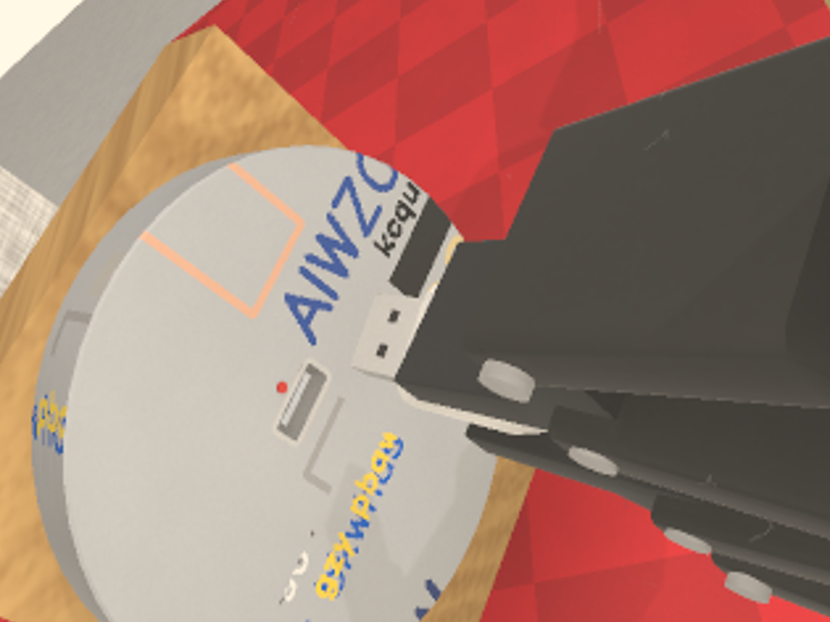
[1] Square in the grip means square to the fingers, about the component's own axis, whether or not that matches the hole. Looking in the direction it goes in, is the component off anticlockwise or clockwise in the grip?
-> anticlockwise
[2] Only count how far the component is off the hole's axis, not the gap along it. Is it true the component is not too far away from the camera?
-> Yes
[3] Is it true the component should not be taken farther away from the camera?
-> No
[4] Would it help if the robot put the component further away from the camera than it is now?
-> Yes
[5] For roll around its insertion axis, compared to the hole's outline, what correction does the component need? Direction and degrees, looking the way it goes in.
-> Clockwise 9°
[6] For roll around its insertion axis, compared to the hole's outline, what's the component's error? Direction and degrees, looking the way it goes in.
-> Counterclockwise 9°
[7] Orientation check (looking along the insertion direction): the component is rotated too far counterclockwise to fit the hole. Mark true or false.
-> True
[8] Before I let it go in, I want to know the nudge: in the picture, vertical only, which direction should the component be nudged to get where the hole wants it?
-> Down
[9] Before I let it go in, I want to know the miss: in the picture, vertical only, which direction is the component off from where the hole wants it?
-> Up
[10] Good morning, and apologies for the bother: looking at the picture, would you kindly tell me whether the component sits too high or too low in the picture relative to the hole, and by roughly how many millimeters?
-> Too high, by 13 mm
